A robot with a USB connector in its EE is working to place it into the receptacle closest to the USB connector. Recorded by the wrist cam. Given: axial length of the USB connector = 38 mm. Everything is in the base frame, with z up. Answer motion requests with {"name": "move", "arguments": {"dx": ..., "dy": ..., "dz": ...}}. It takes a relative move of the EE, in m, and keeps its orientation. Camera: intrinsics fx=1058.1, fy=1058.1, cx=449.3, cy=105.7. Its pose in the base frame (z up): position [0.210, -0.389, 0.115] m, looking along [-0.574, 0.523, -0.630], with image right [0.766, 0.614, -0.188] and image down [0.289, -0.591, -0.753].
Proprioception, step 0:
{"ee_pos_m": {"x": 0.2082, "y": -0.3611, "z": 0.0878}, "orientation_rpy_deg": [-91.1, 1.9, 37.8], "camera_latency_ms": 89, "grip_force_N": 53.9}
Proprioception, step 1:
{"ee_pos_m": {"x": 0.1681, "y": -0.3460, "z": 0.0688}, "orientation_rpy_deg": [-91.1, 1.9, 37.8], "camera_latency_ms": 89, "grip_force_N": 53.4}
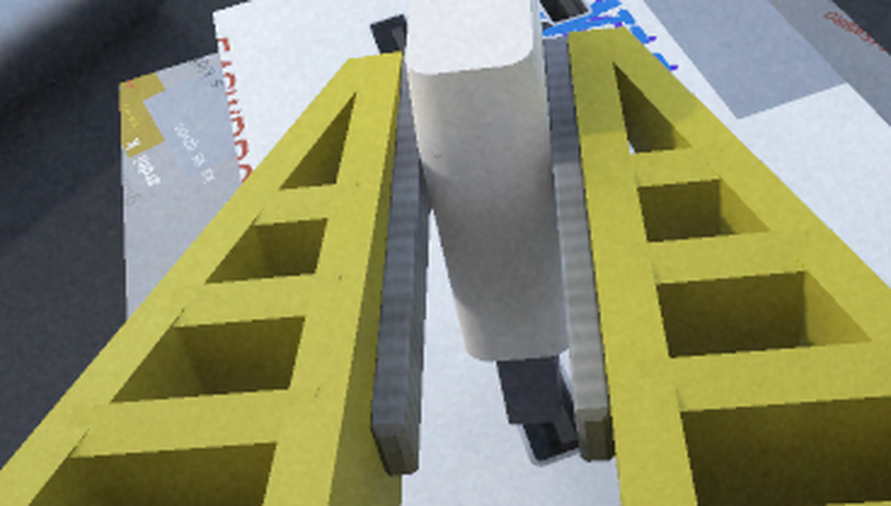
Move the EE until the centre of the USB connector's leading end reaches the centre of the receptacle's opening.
{"name": "move", "arguments": {"dx": 0.0000, "dy": 0.0000, "dz": -0.0044}}
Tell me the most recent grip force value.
53.4 N
